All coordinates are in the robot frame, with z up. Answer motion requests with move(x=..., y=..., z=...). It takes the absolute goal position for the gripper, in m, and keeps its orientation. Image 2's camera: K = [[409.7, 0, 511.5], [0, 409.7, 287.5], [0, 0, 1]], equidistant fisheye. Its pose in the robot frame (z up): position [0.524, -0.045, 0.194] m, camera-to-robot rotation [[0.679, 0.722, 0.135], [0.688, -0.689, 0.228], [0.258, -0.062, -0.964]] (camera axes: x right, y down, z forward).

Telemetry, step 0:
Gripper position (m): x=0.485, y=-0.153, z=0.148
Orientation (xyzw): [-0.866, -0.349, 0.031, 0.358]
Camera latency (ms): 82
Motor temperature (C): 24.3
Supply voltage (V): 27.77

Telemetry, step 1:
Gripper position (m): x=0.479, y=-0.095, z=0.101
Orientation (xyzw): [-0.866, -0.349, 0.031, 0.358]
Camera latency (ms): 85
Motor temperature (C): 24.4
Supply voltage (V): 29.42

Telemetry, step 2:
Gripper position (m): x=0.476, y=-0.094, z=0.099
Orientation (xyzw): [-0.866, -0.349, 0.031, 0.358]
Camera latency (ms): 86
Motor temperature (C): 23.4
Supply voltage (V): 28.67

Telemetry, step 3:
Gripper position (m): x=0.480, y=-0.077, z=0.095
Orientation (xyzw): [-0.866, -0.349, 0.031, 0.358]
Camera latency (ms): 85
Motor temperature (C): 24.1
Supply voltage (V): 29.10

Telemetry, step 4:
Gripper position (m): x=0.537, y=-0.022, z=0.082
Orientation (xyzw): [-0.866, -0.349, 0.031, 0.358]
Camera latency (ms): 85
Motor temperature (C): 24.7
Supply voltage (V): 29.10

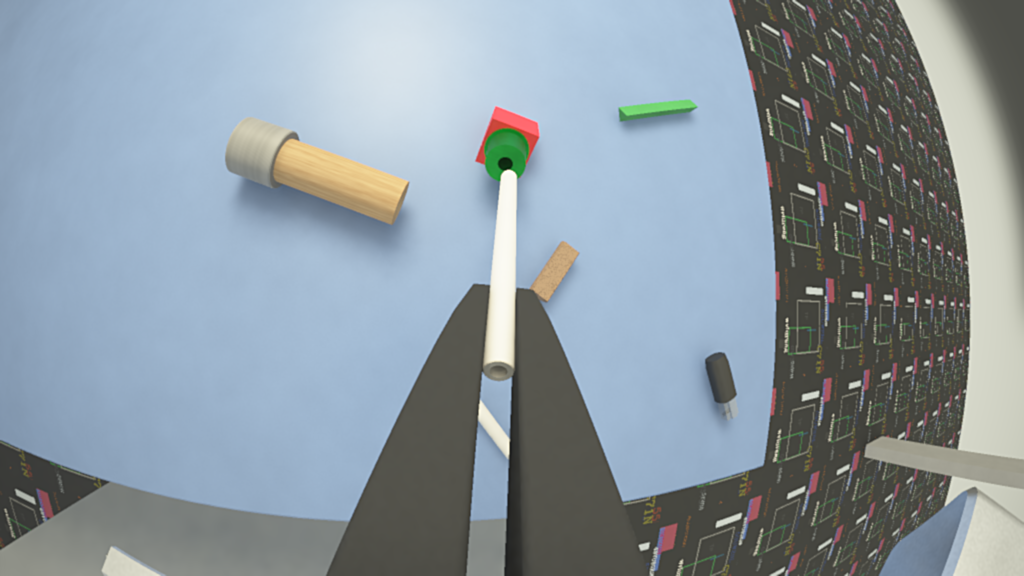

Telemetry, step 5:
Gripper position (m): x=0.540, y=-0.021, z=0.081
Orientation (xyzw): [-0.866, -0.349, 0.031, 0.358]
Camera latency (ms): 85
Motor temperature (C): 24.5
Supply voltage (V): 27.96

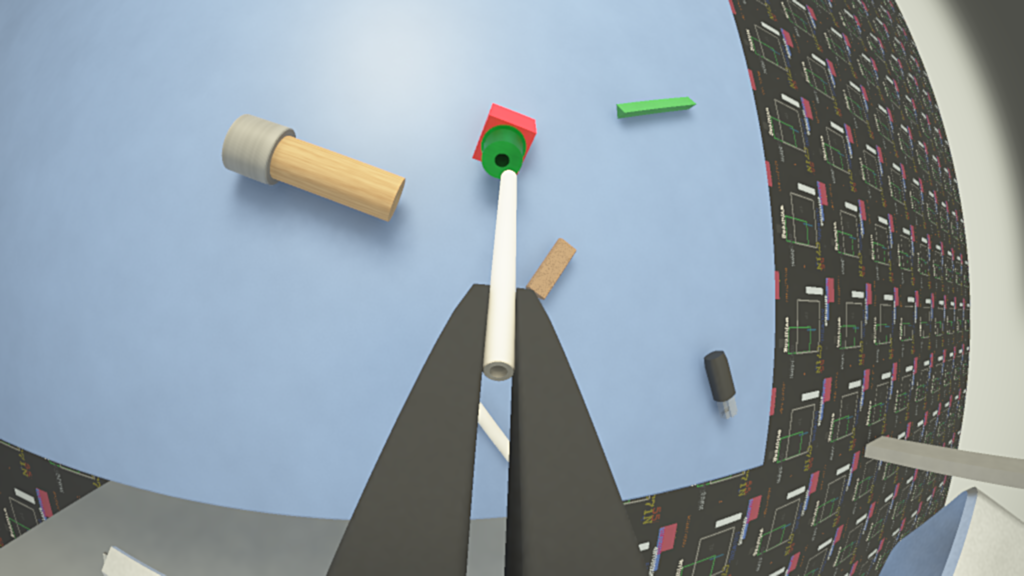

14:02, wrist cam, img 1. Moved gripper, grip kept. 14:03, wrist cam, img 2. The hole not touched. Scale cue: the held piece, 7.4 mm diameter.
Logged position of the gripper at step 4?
x=0.537, y=-0.022, z=0.082
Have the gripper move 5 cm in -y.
move(x=0.540, y=-0.071, z=0.081)
